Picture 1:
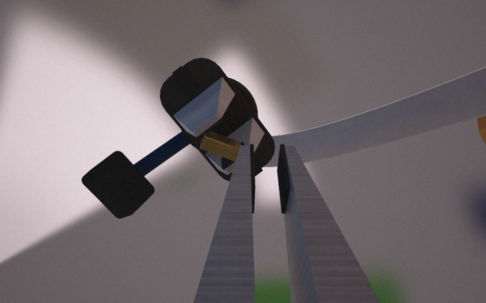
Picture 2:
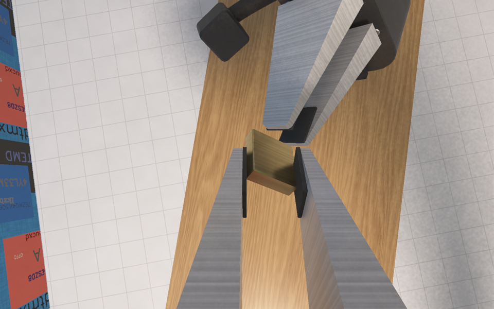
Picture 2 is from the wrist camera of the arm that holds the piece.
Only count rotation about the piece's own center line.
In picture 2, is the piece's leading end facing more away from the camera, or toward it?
away
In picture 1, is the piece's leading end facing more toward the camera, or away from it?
toward
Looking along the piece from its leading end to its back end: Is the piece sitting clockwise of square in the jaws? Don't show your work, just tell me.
no
